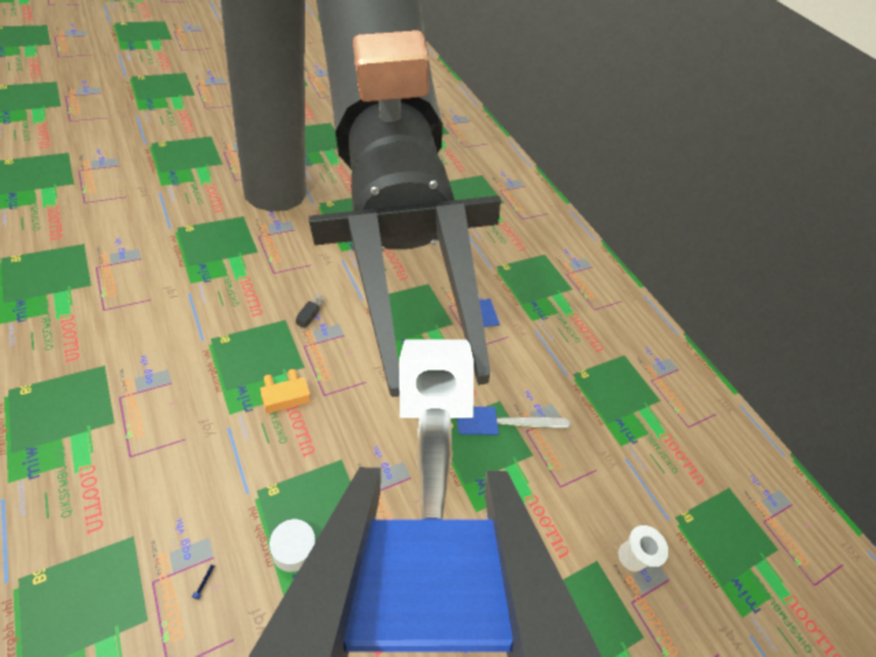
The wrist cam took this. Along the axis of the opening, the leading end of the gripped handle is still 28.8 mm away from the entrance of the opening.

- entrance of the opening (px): [436, 383]
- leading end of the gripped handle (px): [435, 412]
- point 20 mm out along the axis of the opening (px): [435, 398]
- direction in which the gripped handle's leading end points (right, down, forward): [0.01, -0.21, 0.98]
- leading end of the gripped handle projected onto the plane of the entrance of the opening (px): [435, 389]
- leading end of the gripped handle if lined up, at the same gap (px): [435, 406]

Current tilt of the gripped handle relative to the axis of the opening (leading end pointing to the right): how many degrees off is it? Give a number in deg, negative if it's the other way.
0.0

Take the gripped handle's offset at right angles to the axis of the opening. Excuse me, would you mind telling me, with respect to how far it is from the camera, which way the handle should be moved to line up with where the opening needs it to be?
Nearer the camera

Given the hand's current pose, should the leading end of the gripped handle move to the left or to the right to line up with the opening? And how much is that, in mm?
0 mm
